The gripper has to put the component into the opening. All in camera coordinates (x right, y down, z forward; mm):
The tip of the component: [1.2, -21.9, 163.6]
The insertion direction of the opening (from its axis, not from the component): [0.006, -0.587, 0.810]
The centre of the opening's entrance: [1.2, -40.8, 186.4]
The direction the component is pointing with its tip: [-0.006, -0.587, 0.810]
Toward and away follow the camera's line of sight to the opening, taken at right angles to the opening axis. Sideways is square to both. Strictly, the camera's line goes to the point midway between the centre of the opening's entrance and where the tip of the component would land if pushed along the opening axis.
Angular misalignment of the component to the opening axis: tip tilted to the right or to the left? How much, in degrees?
left, 0.6°
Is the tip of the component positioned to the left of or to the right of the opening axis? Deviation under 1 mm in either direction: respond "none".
none
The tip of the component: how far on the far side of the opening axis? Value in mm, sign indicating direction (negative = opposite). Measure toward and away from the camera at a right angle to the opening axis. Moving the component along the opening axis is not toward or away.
2.0
